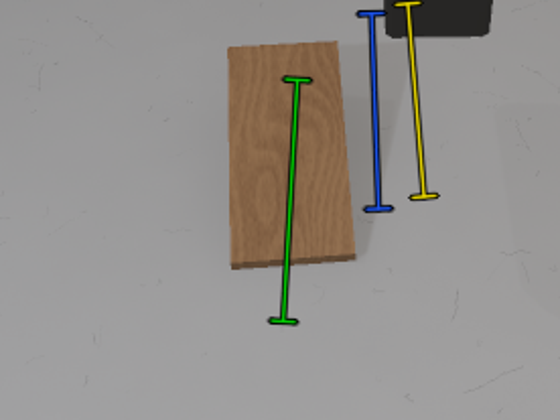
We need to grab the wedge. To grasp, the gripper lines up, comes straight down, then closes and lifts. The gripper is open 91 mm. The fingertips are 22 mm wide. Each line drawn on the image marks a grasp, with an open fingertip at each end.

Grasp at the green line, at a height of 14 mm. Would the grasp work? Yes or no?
No
